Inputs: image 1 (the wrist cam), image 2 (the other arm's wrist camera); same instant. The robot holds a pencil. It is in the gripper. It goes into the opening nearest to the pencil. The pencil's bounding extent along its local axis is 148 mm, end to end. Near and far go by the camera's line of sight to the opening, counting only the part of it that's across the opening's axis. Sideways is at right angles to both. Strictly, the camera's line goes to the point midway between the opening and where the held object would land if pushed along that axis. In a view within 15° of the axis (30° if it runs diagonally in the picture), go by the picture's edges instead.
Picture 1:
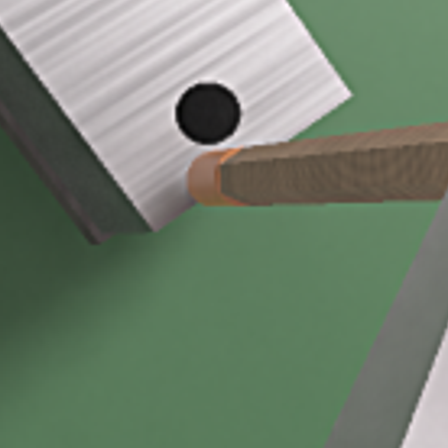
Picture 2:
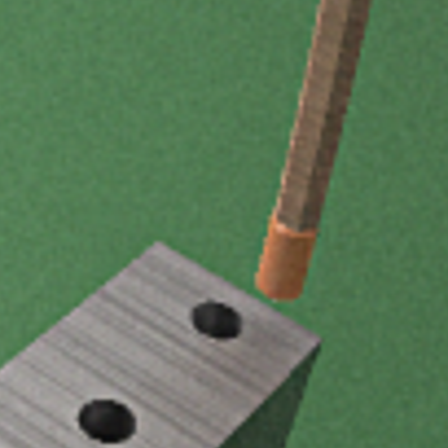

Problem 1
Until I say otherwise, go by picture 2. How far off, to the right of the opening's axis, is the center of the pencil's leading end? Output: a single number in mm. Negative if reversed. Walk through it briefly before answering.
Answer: Leading end at (277, 290), opening at (217, 320)
Gap along the axis ≈ 6.1 mm
Pushed straight in, it lands at (270, 316)
Its miss has a component of 49.7 px to the right
Scale that way ≈ 5.76 px/mm
Offset = 49.7 / 5.76 = 8.6 mm
Final answer: +8.6

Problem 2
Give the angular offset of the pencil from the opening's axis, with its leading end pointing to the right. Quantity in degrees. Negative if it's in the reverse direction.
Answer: +2

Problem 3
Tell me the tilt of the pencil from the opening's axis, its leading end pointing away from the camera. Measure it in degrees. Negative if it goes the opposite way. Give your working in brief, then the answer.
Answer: Leading end at (277, 290)
30 mm back along its center line: (315, 139)
If it were straight, that would be at (318, 147)
The difference has a component of 6.7 px further from the camera
At about 3.46 px/mm, that's 6.7 / 3.46 = 1.9 mm
Its back end leans asin(1.9 / 30) = 4° that way, so its leading end points nearer to the camera
Final answer: -4

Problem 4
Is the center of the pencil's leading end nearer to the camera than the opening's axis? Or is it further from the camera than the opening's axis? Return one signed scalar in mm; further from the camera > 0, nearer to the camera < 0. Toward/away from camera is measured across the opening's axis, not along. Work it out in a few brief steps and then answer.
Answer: Picture 2: leading end at (277, 290), opening at (217, 320)
Picture 1: leading end at (213, 178), opening at (208, 113)
Let g be the gap along the axis, d the offset away from picture 2's camera, and s the offset to the right in picture 2
s ≈ 8.6 mm
In picture 2 it looks 7.7 mm out along the axis: 0.76 g + 0.65 d - 0.01 s = 7.7
In picture 1 it looks 9.3 mm across the axis (down is positive): 0.79 d + 0.62 s = 9.3
Solving: g = 5.9 mm, d = 5.0 mm
Final answer: +5.0
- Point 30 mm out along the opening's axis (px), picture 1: (262, 97)
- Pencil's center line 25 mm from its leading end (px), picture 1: (271, 174)
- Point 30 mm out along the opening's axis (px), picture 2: (254, 180)
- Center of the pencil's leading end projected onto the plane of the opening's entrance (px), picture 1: (203, 180)

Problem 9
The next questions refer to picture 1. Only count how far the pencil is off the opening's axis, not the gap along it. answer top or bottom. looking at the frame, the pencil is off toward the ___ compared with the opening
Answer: bottom

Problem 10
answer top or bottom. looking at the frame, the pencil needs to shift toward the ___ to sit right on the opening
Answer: top
